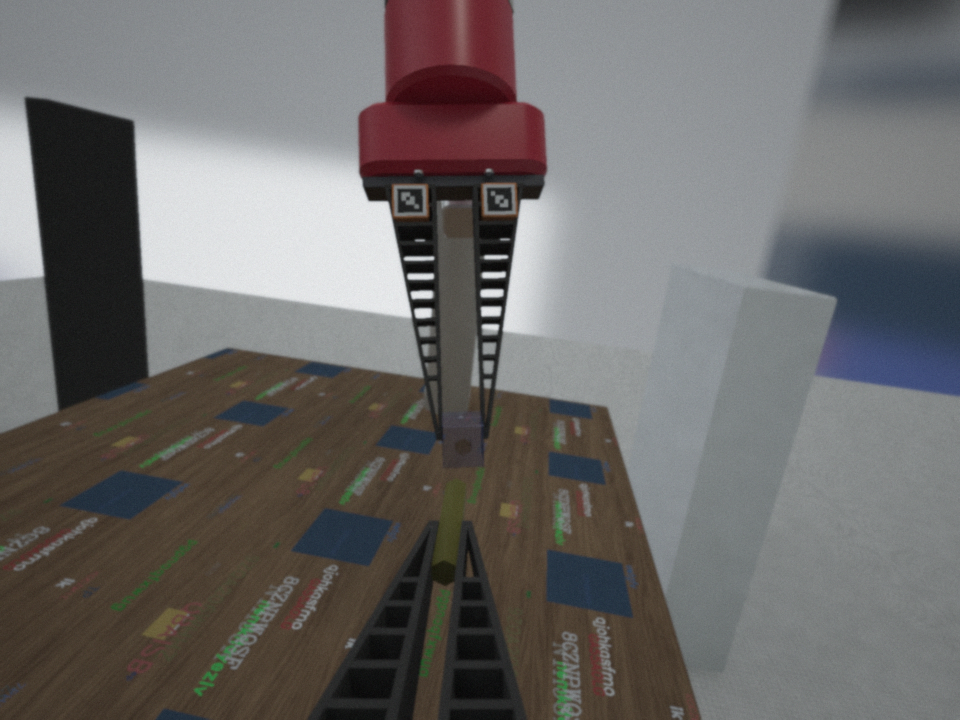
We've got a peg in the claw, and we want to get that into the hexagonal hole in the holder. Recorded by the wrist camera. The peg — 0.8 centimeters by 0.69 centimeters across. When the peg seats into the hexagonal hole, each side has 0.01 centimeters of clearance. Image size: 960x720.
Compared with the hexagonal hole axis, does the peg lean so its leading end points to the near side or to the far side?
Near side
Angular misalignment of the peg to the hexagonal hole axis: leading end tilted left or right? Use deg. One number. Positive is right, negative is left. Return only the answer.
5
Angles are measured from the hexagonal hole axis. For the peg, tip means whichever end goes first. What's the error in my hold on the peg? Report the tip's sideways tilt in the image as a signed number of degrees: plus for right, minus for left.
5°
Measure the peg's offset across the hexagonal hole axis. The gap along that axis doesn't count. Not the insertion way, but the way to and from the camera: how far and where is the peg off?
2.3 mm too close to the camera
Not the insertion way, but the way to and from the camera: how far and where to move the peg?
2.3 mm farther from the camera
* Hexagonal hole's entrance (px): (463, 447)
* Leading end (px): (456, 488)
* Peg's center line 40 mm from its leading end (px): (446, 558)
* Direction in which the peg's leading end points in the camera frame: [0.02, -0.24, 0.97]
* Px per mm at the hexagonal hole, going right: 2.3
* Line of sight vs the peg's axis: 28°
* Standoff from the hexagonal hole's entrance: 47.4 mm
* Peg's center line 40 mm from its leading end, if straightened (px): (458, 550)
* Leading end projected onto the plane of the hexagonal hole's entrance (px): (454, 442)
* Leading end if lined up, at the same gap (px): (466, 493)
